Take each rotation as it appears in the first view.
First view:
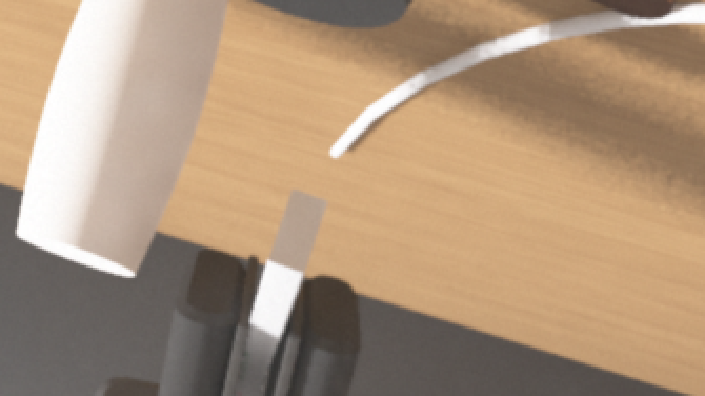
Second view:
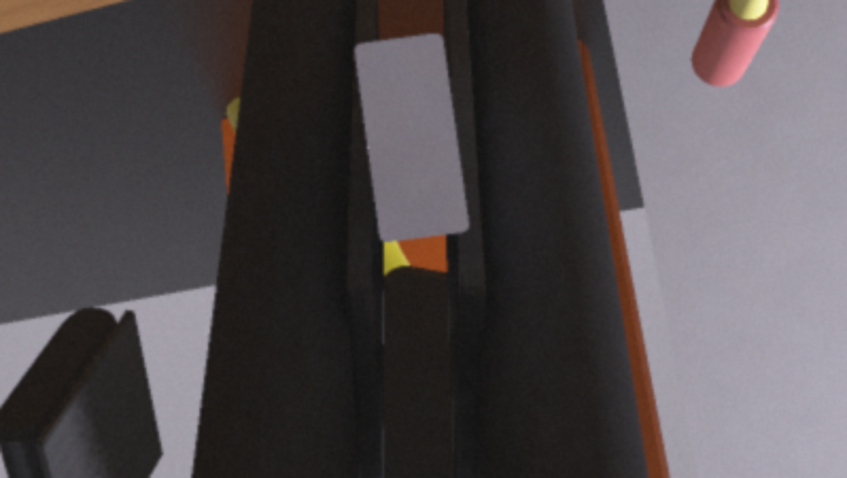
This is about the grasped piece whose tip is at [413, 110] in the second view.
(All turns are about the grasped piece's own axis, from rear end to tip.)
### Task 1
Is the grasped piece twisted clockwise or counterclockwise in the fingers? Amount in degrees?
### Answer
7° clockwise
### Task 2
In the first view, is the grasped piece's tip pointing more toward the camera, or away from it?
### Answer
Toward
